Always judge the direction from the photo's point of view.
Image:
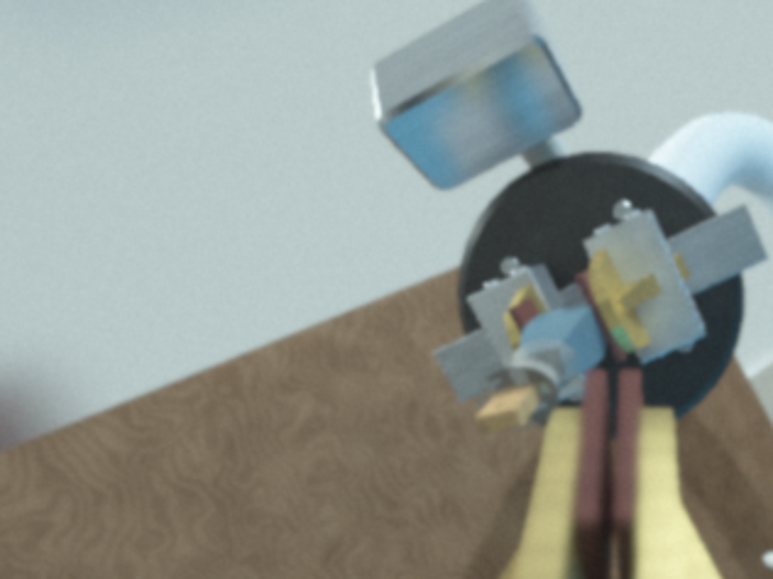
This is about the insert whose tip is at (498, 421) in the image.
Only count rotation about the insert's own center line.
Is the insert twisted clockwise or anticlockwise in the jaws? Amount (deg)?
clockwise, 12°
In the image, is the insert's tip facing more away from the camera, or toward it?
toward
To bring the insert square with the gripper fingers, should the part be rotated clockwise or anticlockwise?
anticlockwise
